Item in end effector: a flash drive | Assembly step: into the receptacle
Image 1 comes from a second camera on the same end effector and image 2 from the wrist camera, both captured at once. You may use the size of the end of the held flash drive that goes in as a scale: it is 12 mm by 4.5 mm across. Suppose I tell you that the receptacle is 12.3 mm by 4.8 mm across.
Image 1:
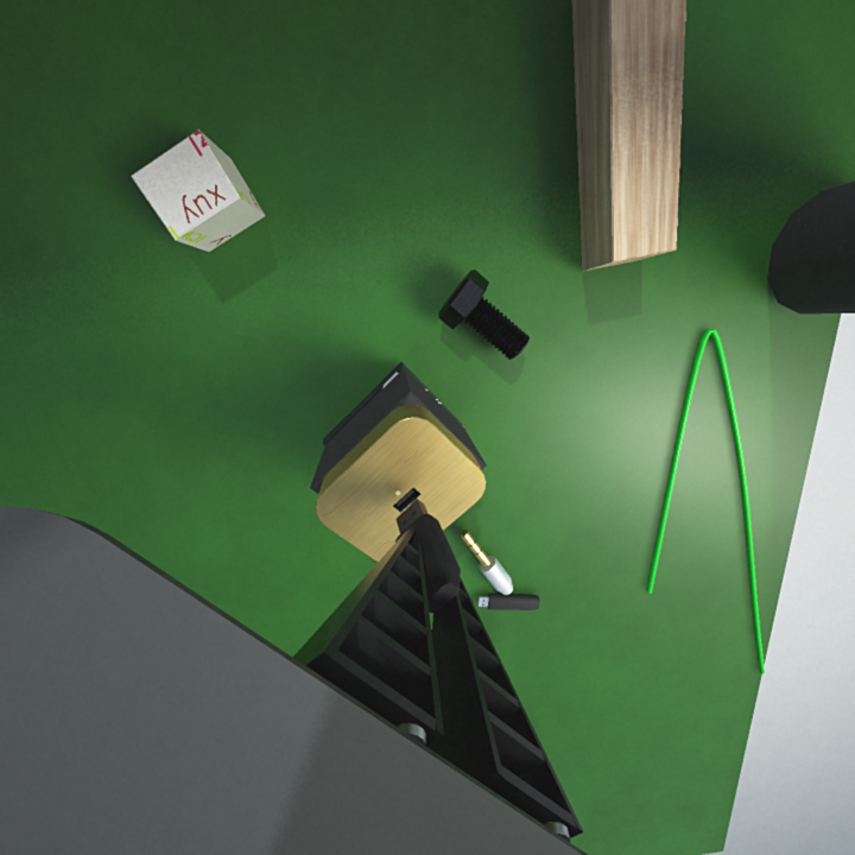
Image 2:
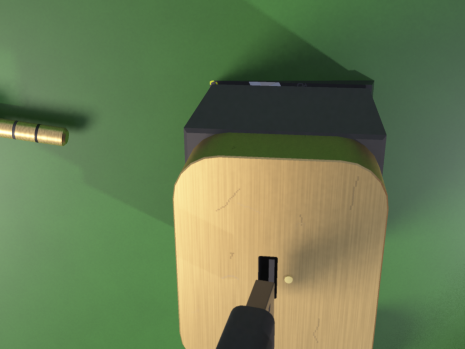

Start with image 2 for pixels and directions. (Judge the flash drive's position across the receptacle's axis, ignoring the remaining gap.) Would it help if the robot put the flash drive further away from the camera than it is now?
No
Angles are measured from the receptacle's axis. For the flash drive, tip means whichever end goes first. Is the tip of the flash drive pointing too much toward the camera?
Yes
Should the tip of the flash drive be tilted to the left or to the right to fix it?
The tip should be tilted to the left.
